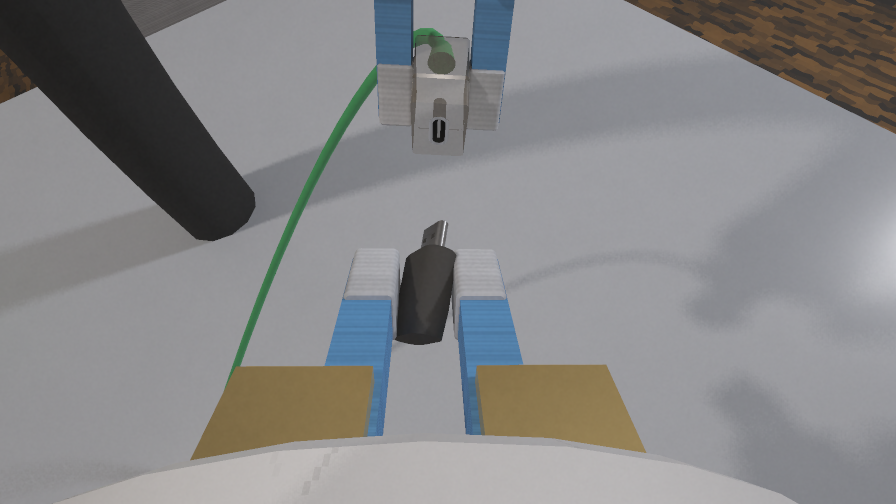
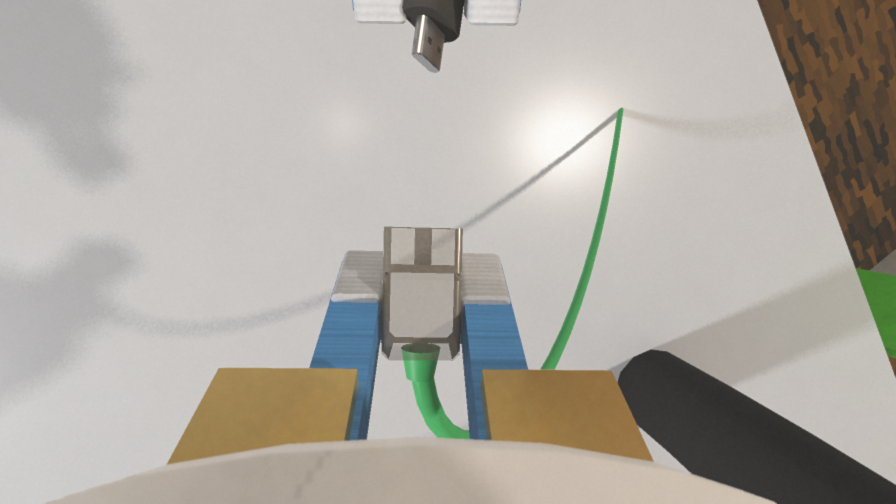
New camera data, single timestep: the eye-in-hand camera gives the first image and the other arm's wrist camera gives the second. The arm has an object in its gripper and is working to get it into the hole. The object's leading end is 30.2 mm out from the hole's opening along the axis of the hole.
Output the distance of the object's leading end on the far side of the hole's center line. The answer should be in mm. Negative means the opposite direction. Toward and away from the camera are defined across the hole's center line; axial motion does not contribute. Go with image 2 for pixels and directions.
-4.7

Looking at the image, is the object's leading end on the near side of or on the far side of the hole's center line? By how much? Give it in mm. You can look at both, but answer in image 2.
near side, 4.7 mm

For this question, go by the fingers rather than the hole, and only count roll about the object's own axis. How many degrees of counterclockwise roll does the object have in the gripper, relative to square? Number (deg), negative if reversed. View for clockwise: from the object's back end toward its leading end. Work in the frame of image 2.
-29

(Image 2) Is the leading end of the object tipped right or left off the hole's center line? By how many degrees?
left, 7°

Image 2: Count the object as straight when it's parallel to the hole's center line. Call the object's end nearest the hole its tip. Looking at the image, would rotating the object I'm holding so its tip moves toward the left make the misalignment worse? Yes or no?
Yes

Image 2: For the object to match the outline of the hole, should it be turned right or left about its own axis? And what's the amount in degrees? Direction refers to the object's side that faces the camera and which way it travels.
right, 30°

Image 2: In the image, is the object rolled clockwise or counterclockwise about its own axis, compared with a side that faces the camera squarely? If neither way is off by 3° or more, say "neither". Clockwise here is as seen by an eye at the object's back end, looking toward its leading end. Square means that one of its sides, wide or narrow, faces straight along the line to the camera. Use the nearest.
clockwise
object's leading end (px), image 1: x=436, y=226
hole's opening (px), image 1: x=438, y=131
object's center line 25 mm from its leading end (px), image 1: x=416, y=339
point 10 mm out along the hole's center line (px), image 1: x=437, y=163
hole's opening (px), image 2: x=423, y=228
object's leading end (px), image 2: x=426, y=63
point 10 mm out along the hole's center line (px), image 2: x=424, y=177
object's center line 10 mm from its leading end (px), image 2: x=433, y=9
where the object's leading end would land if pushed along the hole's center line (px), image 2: x=422, y=227
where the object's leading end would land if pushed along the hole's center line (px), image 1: x=440, y=118
